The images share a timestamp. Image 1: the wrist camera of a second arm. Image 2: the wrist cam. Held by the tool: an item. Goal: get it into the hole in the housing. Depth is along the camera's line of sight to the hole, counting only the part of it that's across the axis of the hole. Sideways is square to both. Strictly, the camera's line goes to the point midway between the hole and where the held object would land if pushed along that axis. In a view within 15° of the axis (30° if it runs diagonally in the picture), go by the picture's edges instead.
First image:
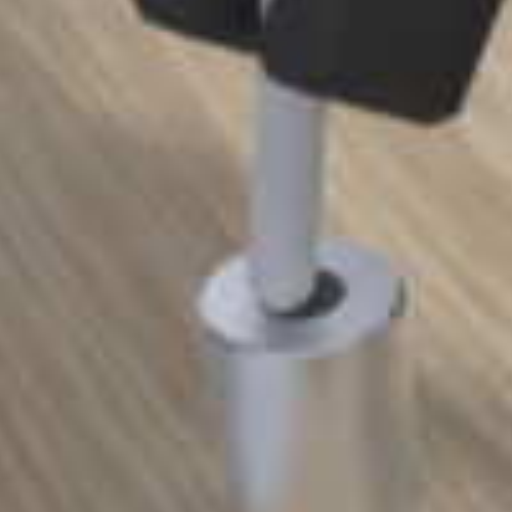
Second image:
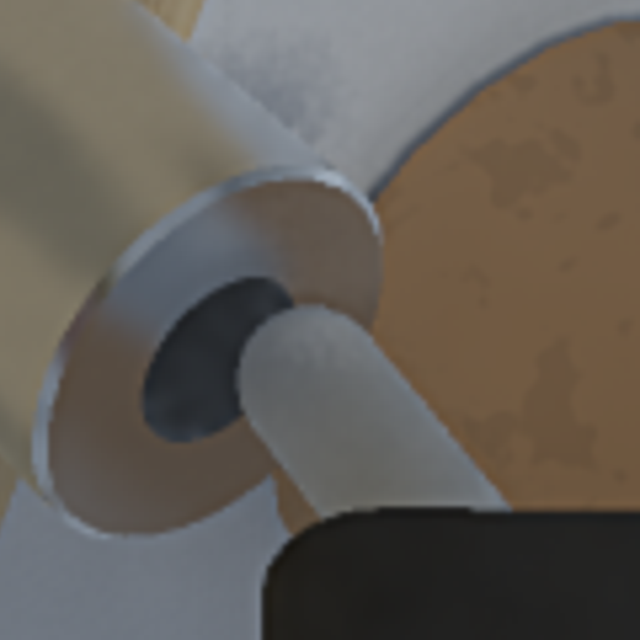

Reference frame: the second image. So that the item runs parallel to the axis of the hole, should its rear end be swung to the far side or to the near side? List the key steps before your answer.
If it were straight, the item would be seen about 55° from end-on
It's seen about 49° from end-on
Its rear end leans 55 - 49 = 6° to the near side, so its tip points to the far side
Answer: Far side

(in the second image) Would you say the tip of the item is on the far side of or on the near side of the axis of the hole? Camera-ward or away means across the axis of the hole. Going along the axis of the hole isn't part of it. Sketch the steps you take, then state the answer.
The second image: tip at (276, 337), hole at (219, 360)
The first image: tip at (279, 305), hole at (301, 293)
Let g be the gap along the axis, d the offset away from the second image's camera, and s the offset downward in the second image
s ≈ -2.2 mm
In the second image it looks 1.1 mm out along the axis: 0.82 g + 0.57 d + 0.01 s = 1.1
In the first image it looks -1.9 mm across the axis (right is positive): -0.98 d + 0.21 s = -1.9
Solving: g = 0.3 mm, d = 1.5 mm
Answer: Far side

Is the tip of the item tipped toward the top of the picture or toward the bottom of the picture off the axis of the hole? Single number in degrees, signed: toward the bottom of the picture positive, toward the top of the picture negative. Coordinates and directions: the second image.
-7
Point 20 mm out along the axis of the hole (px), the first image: (281, 89)
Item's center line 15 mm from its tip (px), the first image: (288, 143)
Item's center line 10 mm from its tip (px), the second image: (404, 499)
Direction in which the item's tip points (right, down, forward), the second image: [-0.43, -0.43, 0.79]
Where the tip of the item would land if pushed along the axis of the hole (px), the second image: (272, 334)
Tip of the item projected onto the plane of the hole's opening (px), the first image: (279, 307)

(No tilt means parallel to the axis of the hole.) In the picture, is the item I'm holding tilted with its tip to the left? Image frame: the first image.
Yes

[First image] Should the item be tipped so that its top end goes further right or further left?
left

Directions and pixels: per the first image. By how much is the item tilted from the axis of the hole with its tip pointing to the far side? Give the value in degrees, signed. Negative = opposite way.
-6

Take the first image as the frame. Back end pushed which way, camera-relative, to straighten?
Toward the camera.
